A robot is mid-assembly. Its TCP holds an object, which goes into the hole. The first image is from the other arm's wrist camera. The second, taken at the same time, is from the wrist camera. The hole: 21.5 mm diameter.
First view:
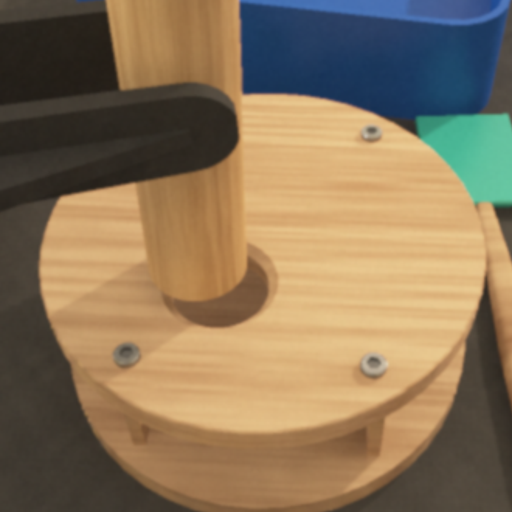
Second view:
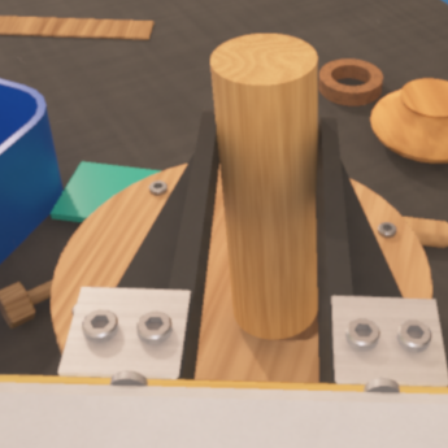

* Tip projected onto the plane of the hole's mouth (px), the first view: x=199, y=271
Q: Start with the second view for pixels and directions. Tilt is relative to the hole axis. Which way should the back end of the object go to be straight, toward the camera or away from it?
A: Toward the camera, by 2.0°.
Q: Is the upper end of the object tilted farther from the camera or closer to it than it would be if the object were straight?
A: farther
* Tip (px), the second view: x=275, y=307
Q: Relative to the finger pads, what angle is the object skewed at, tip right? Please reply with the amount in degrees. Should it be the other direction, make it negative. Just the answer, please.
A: 4.4
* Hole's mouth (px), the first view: x=219, y=282
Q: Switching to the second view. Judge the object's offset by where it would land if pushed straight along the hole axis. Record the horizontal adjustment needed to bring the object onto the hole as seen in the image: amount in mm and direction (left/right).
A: 3.8 mm right
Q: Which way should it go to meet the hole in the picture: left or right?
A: Right
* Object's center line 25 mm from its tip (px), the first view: x=189, y=177
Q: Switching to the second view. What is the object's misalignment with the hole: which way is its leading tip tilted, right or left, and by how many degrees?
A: Right, 2.3 degrees
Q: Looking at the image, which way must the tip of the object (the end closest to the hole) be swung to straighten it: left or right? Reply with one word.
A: left
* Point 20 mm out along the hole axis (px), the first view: x=212, y=219
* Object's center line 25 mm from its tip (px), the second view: x=271, y=232
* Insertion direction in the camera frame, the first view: [0.00, 0.67, 0.74]
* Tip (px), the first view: x=198, y=263
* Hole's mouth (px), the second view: x=290, y=302
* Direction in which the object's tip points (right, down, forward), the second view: [-0.01, 0.81, 0.59]
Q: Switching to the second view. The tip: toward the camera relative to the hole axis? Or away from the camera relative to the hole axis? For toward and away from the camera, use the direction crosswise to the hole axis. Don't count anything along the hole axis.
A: Toward
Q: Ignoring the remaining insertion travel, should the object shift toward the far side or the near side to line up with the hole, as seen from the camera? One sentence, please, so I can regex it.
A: It should shift toward the far side.
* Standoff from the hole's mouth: 2.8 mm
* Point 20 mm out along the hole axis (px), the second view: x=292, y=246
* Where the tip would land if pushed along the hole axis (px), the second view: x=275, y=314
